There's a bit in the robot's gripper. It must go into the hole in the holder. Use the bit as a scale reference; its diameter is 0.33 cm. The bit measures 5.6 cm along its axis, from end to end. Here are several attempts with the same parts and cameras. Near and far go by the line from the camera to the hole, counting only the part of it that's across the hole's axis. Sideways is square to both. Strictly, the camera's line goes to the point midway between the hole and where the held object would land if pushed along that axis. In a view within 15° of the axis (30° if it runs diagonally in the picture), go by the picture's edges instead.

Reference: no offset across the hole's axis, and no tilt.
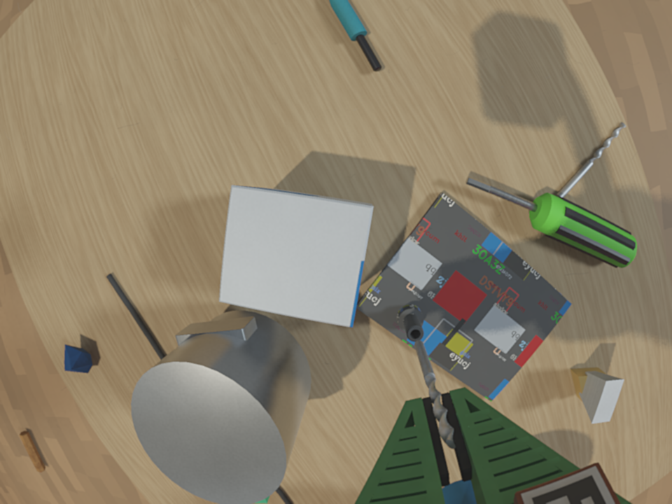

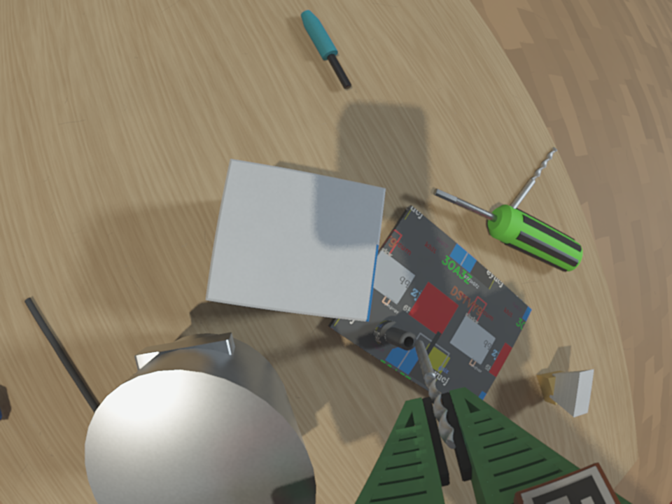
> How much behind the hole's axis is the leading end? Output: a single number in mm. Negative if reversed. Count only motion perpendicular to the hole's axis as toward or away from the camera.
+3.1

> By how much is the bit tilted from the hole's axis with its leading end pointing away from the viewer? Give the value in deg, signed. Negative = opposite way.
+12

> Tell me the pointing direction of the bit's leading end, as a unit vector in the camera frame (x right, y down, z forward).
[0.08, -0.14, 0.99]

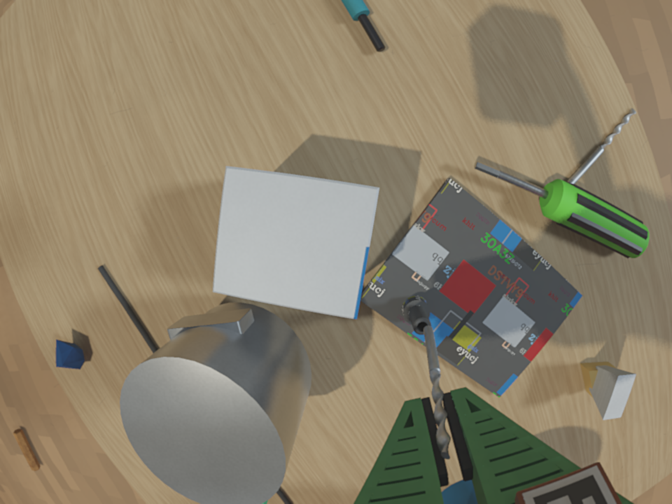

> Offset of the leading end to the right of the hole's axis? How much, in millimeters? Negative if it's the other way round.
+1.5

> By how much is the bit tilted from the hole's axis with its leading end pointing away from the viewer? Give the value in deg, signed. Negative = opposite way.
-6

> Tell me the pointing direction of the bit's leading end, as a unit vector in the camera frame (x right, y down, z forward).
[0.14, -0.29, 0.95]

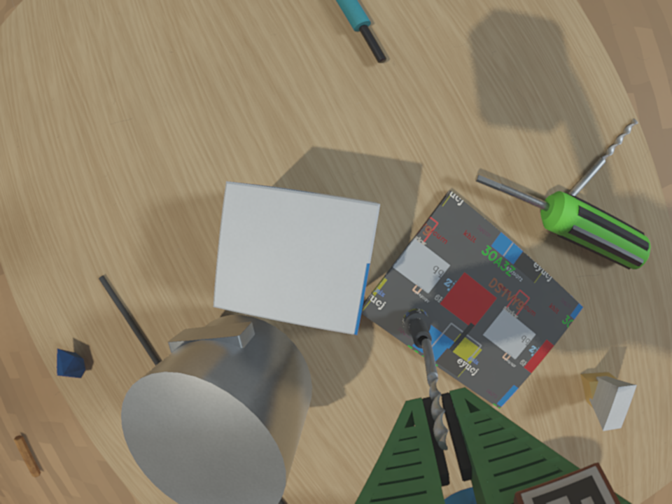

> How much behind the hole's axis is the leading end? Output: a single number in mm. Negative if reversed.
+0.5

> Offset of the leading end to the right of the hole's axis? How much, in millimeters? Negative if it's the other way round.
+0.9

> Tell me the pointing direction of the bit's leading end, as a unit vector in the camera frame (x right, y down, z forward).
[0.15, -0.15, 0.98]

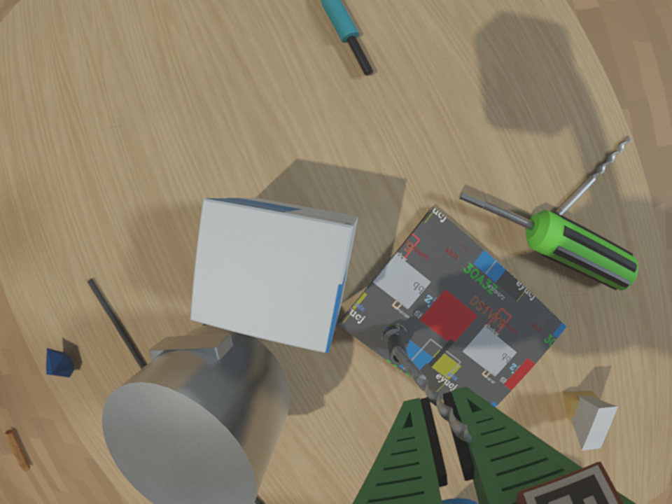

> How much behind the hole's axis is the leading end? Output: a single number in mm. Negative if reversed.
-3.6

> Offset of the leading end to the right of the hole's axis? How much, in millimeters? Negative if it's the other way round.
-0.1

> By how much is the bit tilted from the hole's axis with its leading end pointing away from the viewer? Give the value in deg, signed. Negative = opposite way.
+1

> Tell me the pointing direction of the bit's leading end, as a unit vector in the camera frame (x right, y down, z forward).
[-0.13, -0.09, 0.99]

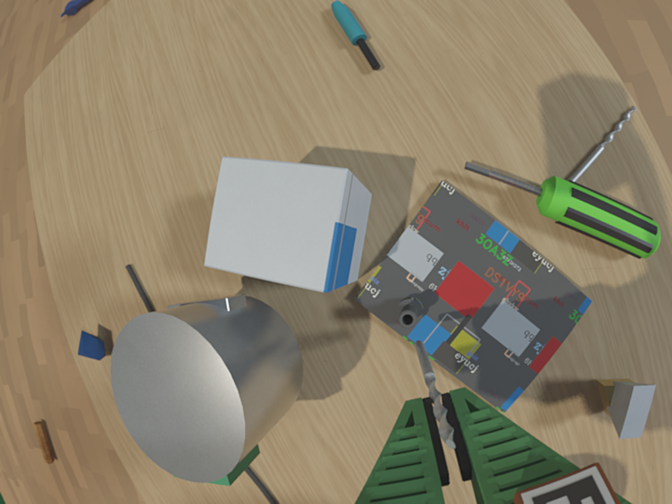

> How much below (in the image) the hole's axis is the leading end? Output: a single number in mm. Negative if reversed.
+8.5

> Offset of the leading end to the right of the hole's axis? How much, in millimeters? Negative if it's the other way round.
+4.1

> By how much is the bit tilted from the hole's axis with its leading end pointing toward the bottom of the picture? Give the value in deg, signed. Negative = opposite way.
-8

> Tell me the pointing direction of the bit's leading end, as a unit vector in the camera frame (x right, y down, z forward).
[0.08, -0.14, 0.99]

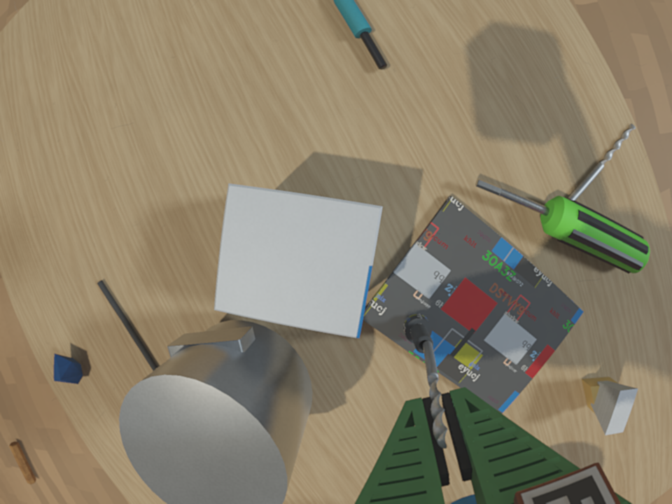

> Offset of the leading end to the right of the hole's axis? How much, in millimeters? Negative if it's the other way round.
+1.0

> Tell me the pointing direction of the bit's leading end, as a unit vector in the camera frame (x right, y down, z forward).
[0.16, -0.13, 0.98]

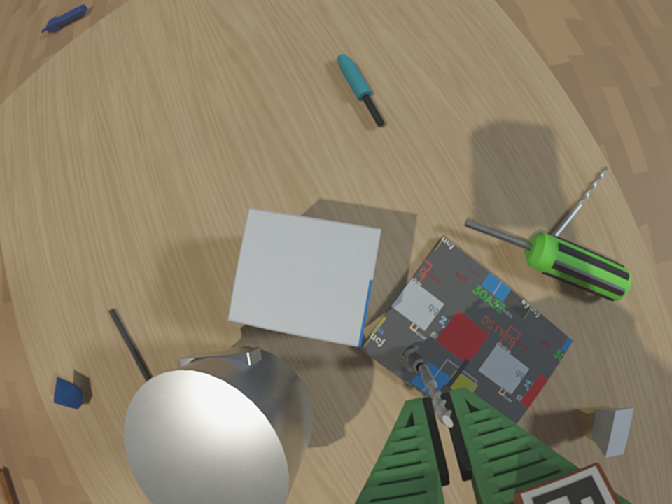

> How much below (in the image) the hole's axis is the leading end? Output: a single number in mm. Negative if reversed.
-1.0

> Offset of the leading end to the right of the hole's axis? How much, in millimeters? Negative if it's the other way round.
-0.2

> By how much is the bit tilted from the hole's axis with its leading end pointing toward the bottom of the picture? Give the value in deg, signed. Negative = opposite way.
0

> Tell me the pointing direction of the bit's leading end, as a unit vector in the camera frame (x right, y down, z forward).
[0.13, 0.12, 0.98]
